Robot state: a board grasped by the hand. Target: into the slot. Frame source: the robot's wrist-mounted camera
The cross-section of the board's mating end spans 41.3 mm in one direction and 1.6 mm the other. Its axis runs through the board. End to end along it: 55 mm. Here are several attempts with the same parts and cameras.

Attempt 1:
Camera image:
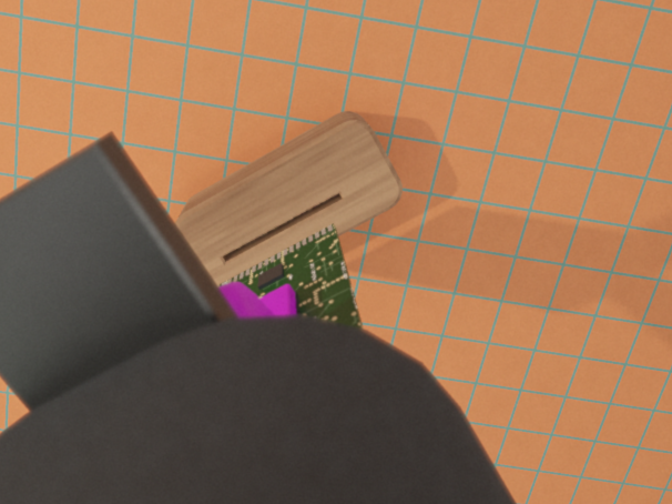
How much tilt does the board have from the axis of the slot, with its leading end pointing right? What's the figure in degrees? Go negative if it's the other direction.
-0.5

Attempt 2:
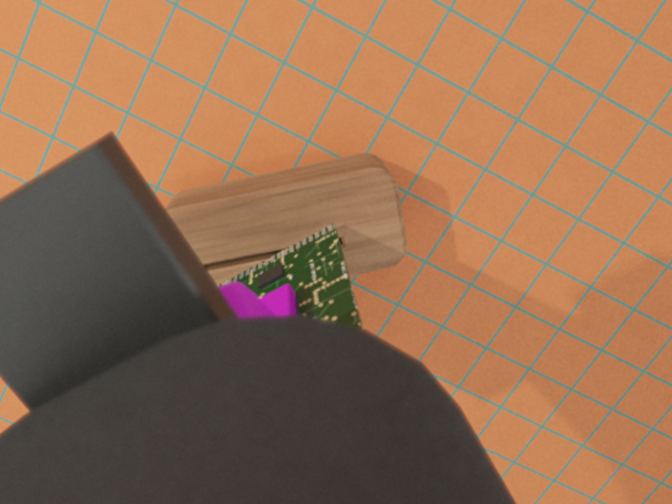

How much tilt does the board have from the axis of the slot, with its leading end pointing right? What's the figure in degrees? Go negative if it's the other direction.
-0.7

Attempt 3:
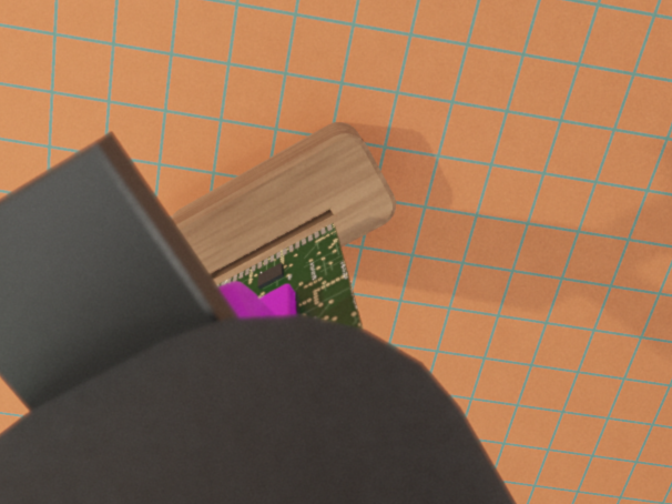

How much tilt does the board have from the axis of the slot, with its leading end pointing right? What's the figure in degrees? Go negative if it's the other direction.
-0.1
